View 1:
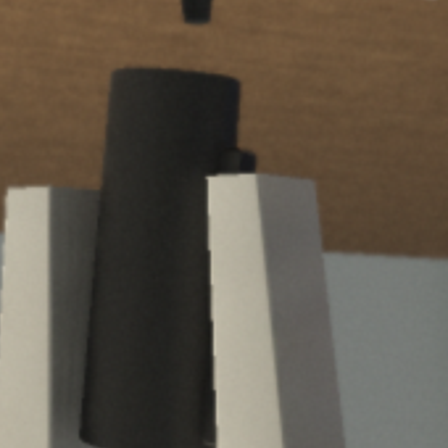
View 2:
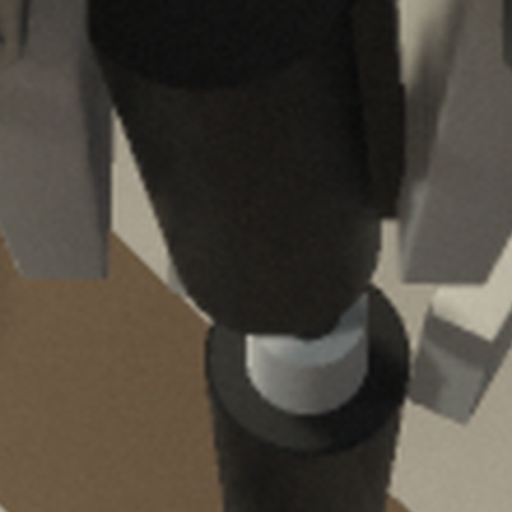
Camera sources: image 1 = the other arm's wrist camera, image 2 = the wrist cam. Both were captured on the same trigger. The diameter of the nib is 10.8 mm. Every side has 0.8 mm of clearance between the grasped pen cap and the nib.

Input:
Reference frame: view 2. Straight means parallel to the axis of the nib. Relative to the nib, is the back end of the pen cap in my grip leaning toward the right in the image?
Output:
No
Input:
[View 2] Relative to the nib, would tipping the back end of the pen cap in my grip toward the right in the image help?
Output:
Yes
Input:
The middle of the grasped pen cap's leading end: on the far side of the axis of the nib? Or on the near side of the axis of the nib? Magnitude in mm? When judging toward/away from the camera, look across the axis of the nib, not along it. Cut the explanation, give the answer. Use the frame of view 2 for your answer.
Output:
0.6 mm to the far side
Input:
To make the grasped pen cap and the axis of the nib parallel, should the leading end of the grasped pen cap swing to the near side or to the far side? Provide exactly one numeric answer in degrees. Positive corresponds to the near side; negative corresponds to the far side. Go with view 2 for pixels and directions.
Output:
-0.4
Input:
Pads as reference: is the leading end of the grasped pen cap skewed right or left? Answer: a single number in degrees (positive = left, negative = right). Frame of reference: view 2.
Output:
-6.5
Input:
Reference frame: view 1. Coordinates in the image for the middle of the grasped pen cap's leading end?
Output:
(176, 75)
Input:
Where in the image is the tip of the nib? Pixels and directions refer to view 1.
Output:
(196, 22)
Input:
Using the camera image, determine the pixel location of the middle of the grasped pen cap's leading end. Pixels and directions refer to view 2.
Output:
(276, 239)
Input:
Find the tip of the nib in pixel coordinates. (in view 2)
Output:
(309, 276)
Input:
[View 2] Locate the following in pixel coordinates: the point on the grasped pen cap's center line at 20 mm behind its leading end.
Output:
(250, 128)
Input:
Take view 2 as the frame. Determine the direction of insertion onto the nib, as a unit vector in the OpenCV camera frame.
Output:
[0.00, 0.33, 0.95]
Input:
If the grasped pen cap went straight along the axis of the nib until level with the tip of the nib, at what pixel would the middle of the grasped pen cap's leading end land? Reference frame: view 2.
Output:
(277, 270)
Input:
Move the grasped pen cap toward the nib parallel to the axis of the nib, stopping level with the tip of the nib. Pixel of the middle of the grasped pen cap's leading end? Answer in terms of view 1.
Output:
(176, 23)
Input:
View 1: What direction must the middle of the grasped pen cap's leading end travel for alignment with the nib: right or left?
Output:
right
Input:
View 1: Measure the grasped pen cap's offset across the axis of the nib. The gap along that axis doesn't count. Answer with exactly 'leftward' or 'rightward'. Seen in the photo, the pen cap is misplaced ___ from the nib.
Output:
leftward
